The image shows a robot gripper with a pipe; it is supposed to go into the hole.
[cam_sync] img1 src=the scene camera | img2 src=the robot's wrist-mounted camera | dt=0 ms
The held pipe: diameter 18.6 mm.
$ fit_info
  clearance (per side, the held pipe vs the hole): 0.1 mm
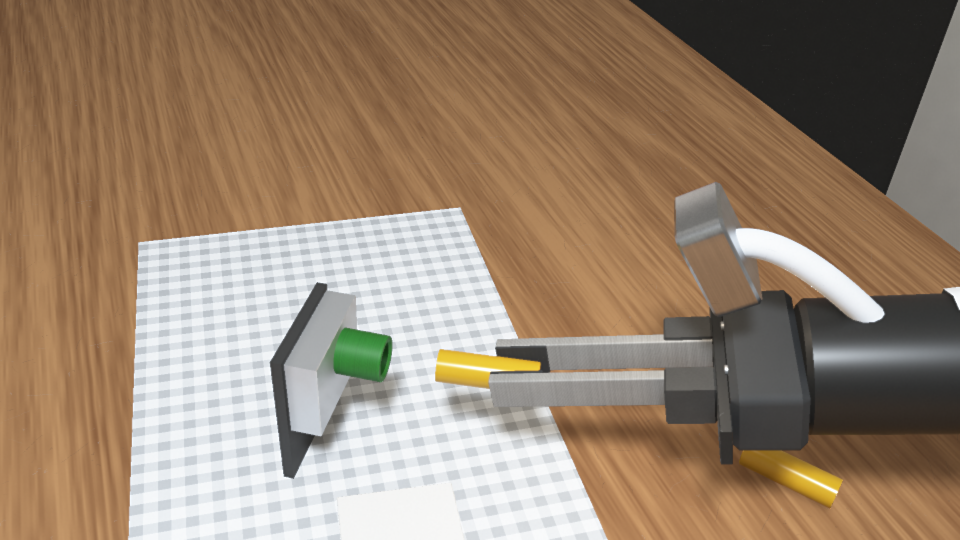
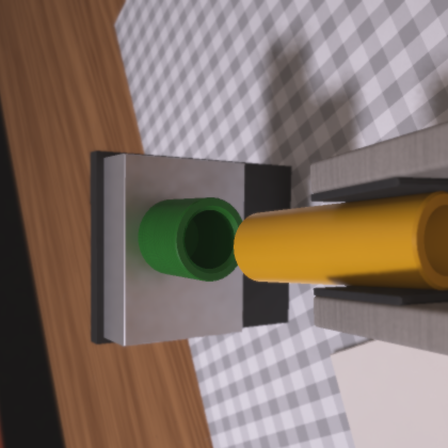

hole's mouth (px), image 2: (212, 239)
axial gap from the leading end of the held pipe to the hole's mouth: 30.5 mm

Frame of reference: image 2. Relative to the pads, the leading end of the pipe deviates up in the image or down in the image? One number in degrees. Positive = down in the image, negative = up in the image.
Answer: 0
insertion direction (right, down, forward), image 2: [-0.55, -0.06, 0.83]
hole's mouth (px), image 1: (386, 359)
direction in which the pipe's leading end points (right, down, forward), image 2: [-0.54, 0.01, 0.84]
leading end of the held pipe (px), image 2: (262, 247)
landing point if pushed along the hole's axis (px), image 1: (385, 355)
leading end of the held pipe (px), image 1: (438, 365)
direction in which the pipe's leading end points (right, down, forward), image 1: [-0.99, -0.12, 0.09]
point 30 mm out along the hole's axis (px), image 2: (271, 243)

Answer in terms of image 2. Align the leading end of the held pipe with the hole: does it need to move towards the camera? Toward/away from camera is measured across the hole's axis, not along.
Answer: no

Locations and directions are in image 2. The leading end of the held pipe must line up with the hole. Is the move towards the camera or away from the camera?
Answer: away

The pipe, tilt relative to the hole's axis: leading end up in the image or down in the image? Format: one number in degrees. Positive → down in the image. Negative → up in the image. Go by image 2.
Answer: 4

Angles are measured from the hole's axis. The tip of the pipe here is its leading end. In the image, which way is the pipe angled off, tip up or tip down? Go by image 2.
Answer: Tip down
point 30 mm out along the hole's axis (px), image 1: (437, 368)
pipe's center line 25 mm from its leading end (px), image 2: (327, 244)
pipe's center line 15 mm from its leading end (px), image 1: (464, 368)
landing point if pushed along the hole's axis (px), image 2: (202, 242)

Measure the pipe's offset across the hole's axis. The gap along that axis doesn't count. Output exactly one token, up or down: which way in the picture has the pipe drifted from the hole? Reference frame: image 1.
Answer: up

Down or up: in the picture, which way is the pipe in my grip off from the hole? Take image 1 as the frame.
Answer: up

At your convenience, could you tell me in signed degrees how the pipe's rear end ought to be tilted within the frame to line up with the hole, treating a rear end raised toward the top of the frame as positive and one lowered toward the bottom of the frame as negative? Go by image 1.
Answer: -3°

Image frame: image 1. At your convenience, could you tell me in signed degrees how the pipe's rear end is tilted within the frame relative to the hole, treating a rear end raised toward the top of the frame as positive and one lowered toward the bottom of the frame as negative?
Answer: +3°
